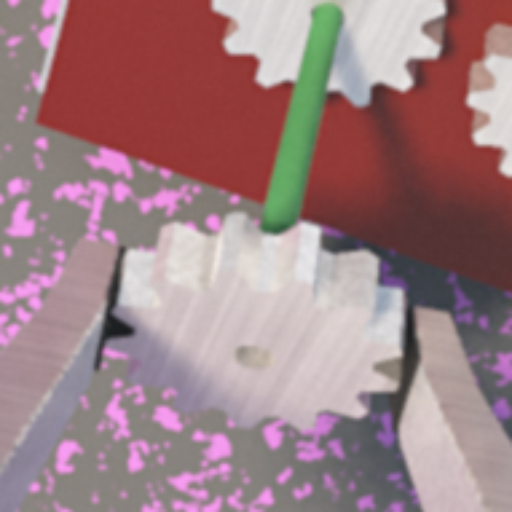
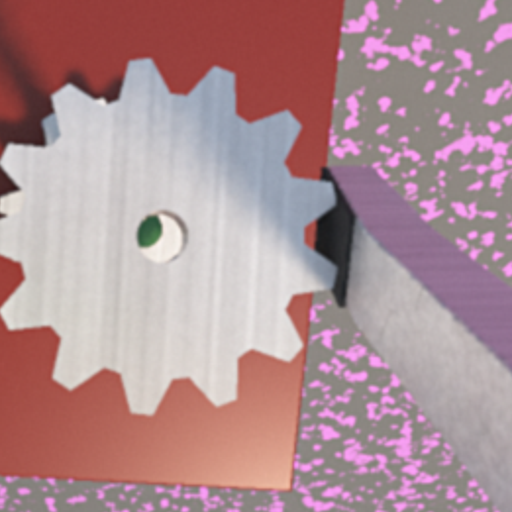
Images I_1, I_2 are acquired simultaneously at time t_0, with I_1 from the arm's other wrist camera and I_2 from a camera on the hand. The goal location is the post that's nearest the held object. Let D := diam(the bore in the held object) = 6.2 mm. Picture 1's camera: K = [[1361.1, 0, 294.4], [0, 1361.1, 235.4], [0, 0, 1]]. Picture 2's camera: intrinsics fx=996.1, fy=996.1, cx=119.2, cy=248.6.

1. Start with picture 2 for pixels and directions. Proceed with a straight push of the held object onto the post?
Not yet. Swing the held object's rear end 5° right and 7° down in the image, pivoting on its leading end. Then guide it straight on.
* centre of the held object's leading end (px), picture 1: [261, 303]
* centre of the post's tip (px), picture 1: [276, 233]
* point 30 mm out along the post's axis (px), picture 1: [240, 389]
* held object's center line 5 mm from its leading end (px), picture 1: [257, 332]
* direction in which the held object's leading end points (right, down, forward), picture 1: [0.11, -0.80, 0.59]
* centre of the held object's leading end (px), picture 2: [157, 238]
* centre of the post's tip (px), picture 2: [143, 228]
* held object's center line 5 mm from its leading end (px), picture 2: [160, 237]
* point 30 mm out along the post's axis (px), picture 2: [178, 249]
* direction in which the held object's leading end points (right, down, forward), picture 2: [-0.03, 0.02, 1.00]
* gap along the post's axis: 14.2 mm
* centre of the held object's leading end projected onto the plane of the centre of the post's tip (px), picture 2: [143, 230]
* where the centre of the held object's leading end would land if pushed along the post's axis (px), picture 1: [277, 233]
